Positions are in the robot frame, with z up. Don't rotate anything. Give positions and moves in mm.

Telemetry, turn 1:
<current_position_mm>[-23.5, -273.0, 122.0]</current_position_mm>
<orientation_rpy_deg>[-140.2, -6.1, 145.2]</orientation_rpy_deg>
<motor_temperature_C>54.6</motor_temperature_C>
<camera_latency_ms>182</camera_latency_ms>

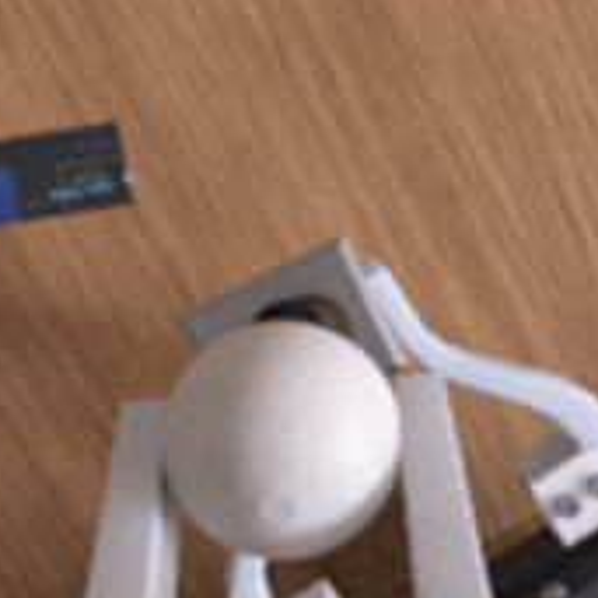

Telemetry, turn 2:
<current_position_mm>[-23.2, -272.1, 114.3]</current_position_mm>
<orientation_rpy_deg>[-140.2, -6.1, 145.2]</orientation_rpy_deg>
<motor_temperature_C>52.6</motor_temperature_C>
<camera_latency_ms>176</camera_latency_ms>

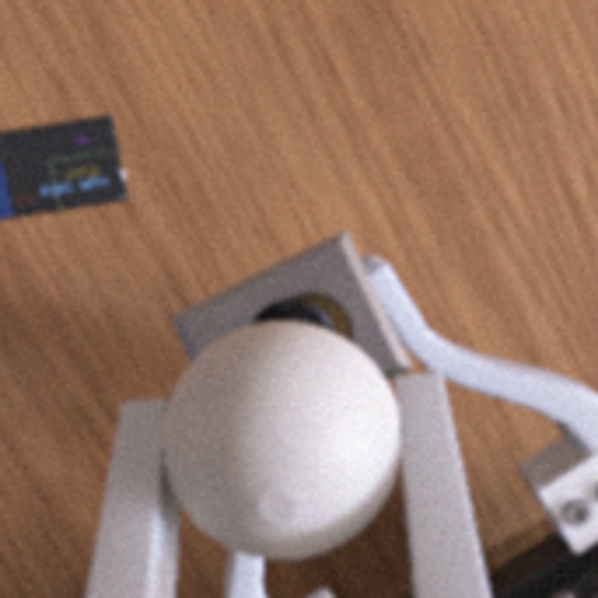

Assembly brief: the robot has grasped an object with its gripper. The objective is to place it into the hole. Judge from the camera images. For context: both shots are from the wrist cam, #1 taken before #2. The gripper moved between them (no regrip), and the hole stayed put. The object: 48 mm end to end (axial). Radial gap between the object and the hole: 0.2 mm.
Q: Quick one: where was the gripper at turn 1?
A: [-23.5, -273.0, 122.0]

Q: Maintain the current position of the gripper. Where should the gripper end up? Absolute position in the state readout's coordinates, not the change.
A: [-23.2, -272.1, 114.3]
